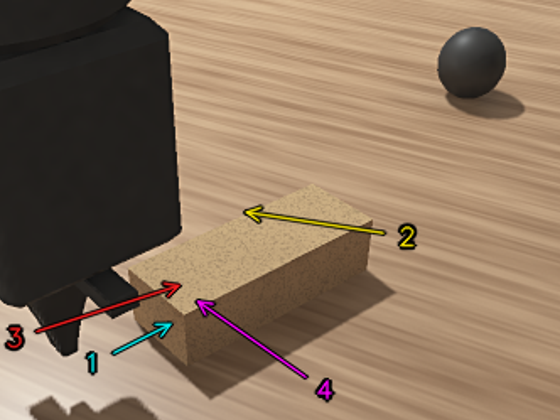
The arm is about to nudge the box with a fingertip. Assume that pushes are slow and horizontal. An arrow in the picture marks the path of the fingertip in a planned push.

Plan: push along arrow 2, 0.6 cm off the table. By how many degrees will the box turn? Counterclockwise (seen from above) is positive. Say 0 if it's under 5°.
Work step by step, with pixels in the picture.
The push goes from [383, 233] to [246, 212].
In the picture, it goes mostly left.
The center of mass is at [254, 268]. Projected to the push's height, it's at [254, 281].
The push's line passes above the center of mass.
Pushing left, above the center of mass, turns it counterclockwise.
Answer: 28
